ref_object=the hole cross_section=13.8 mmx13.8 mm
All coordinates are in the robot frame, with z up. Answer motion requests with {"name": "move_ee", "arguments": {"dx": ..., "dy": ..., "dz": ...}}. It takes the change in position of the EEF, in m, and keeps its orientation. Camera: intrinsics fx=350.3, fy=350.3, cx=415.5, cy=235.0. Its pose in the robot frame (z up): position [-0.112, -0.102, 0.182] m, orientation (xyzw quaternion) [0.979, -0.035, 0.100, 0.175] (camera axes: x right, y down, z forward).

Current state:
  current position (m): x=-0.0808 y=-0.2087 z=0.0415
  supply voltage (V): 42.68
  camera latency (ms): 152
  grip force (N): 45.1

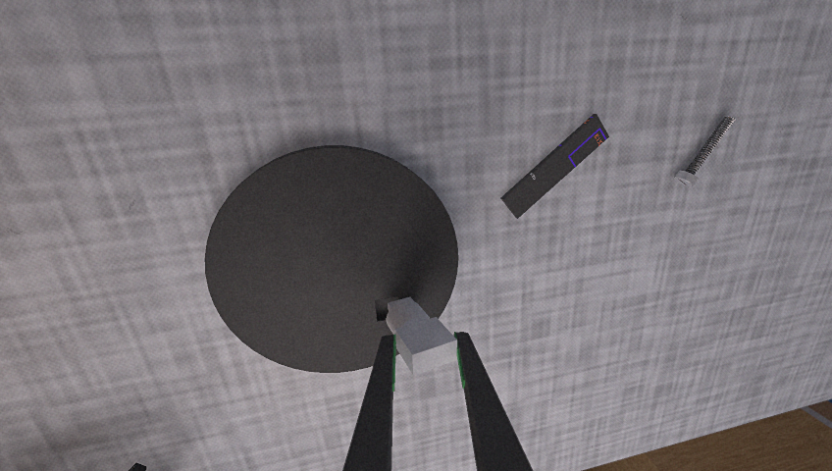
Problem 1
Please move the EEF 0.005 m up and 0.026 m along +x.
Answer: {"name": "move_ee", "arguments": {"dx": 0.0260, "dy": 0.0000, "dz": 0.0050}}
